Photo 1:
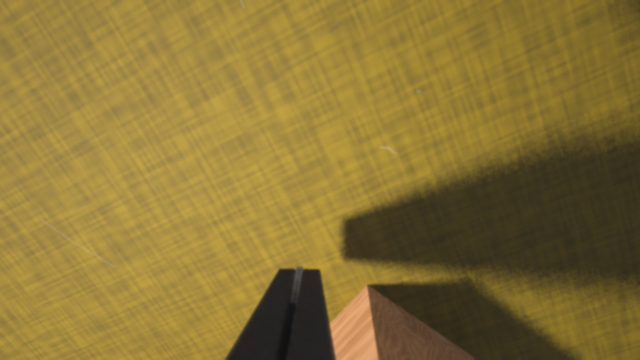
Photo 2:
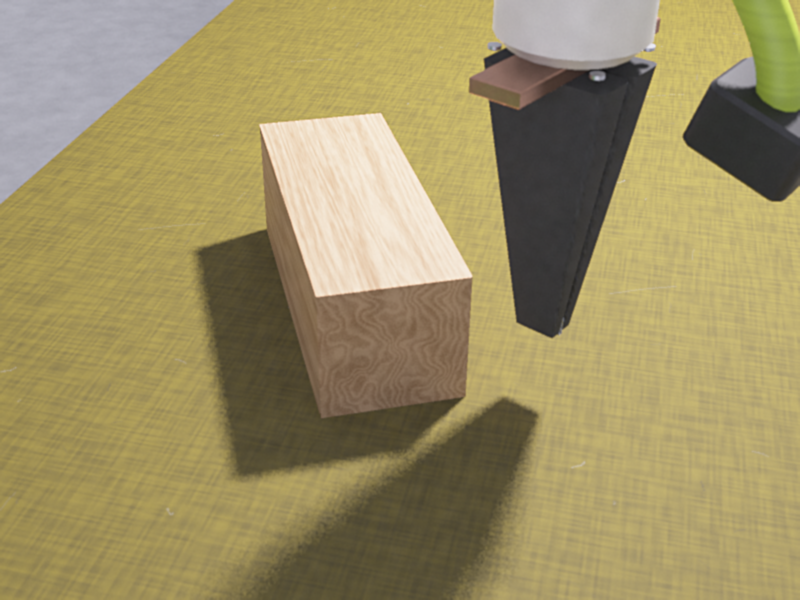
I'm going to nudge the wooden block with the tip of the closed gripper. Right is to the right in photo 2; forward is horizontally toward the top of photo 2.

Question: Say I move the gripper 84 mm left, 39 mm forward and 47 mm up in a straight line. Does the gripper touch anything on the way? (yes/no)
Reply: yes
